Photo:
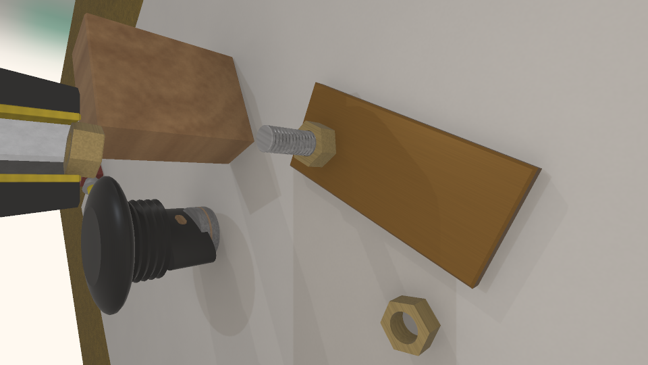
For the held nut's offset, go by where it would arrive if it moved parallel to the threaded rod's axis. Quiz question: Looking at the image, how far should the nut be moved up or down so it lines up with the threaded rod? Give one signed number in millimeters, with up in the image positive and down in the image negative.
+7.3 mm
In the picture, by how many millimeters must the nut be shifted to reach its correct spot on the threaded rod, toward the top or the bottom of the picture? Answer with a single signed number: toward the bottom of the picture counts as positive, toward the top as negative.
-7.3 mm
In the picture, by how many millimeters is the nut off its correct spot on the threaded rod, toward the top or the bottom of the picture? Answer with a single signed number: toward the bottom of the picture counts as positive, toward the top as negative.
+7.3 mm
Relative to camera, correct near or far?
Near
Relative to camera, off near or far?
Far
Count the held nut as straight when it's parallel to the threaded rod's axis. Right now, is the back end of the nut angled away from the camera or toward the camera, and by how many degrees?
Away from the camera, 5 degrees
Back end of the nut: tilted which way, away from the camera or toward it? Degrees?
Away from the camera, 5°
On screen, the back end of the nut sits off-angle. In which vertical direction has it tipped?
Up
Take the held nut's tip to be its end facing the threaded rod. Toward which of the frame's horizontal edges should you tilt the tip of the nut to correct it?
Toward the top edge
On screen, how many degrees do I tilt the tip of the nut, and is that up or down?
6°, up
